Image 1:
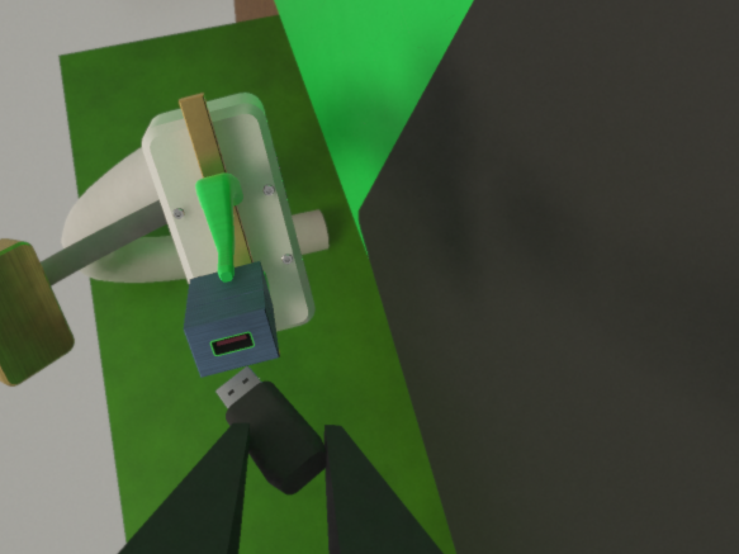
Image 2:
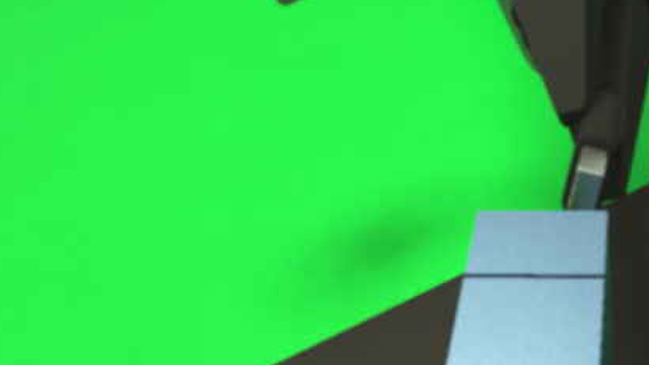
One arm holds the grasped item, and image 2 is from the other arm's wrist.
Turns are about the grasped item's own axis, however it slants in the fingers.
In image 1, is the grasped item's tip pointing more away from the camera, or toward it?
Away
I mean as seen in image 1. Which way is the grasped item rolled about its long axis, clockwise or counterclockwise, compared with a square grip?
Counterclockwise
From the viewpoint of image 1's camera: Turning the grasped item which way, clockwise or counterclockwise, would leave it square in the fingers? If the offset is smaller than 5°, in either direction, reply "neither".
Clockwise
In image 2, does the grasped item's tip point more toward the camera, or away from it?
Toward
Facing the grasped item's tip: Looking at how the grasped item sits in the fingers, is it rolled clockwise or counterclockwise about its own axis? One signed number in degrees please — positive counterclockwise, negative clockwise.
-32
